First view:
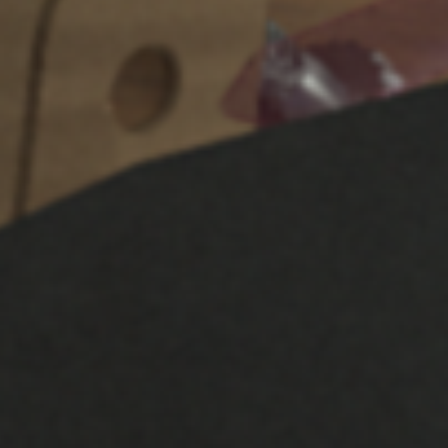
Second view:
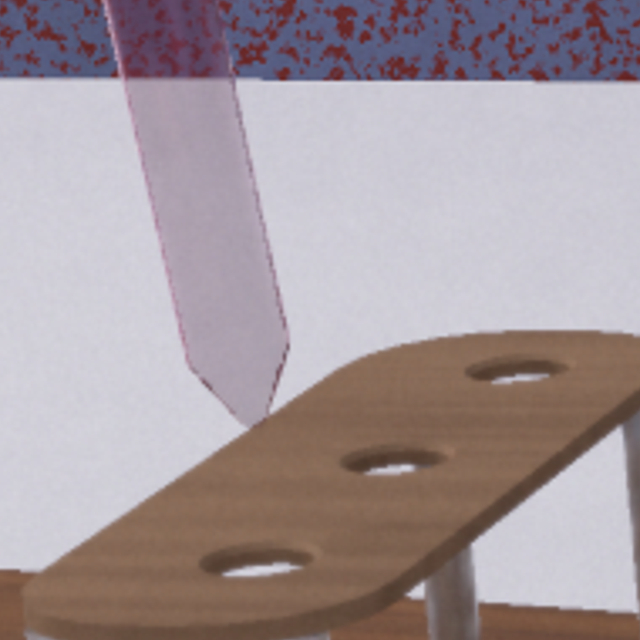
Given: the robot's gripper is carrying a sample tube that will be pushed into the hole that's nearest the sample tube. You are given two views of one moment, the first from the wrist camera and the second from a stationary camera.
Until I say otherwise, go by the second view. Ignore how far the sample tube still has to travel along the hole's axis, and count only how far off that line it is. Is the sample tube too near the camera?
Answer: Yes
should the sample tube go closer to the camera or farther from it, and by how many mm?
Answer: farther from the camera, 1.0 mm
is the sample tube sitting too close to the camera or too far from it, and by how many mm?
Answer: too close to the camera, 1.0 mm
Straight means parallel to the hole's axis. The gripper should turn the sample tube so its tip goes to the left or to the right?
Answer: So the tip goes to the left.
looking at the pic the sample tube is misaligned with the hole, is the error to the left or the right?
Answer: to the right
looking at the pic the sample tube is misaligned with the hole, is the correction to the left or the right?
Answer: to the left
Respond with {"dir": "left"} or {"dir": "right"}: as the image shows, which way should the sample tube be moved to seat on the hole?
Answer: {"dir": "left"}
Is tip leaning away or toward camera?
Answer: away
